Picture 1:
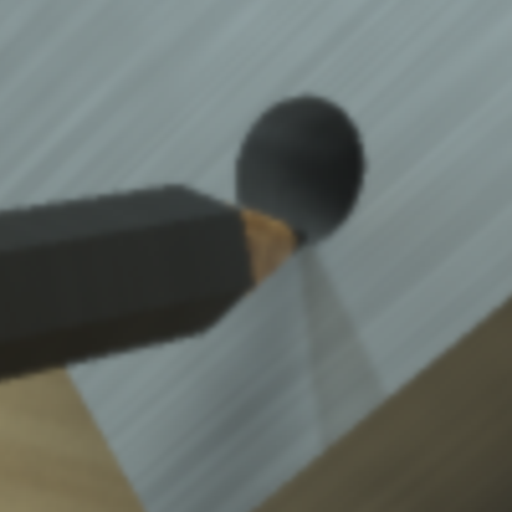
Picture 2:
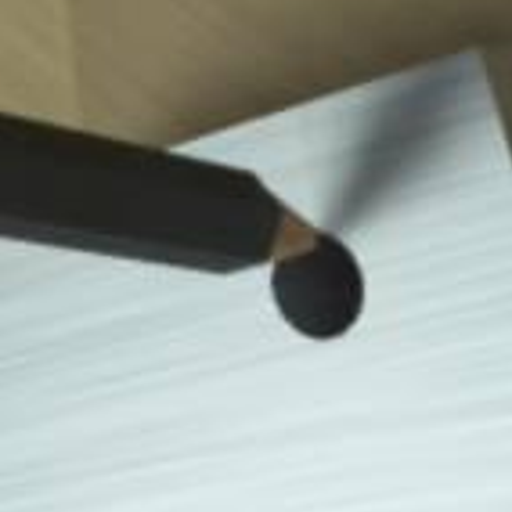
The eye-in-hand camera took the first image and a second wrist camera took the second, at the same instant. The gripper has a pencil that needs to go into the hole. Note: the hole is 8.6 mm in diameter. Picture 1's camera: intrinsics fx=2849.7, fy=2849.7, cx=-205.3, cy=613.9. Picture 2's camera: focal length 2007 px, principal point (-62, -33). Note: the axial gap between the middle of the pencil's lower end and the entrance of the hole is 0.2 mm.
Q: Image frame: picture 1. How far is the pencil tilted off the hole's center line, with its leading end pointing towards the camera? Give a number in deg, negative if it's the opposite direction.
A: -6
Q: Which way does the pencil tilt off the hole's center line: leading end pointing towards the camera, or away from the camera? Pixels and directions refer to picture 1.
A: Away
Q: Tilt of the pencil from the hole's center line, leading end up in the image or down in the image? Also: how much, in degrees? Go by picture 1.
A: Up, 10°
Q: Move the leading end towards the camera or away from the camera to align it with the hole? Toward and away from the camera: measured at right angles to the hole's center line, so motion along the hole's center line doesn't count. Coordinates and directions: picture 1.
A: Away
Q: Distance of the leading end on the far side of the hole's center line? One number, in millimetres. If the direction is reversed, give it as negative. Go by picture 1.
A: -1.2
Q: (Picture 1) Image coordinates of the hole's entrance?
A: (298, 172)
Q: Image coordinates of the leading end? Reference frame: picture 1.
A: (300, 237)
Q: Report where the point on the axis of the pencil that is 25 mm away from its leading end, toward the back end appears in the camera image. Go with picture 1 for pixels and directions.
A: (53, 286)
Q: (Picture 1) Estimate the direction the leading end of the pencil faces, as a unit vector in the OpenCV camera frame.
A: [0.62, -0.19, 0.76]
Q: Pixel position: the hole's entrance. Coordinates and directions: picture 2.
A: (317, 285)
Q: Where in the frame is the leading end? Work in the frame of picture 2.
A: (323, 240)
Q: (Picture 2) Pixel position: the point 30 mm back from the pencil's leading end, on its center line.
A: (87, 192)
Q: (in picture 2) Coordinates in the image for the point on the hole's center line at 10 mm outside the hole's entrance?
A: (244, 301)
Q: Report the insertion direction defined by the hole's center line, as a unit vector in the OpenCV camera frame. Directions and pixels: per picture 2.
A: [0.68, 0.00, 0.73]
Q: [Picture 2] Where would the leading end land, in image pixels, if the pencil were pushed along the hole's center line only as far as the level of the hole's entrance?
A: (324, 240)
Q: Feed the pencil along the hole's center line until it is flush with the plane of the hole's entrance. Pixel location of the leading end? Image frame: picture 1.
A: (303, 238)
